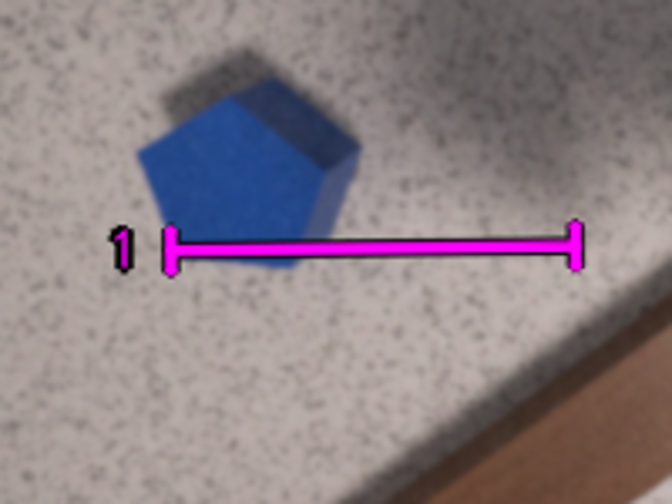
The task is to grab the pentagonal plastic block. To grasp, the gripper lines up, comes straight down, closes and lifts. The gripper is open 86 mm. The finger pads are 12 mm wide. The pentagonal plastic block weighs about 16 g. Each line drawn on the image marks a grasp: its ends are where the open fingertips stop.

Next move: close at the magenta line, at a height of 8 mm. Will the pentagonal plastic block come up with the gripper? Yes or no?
No
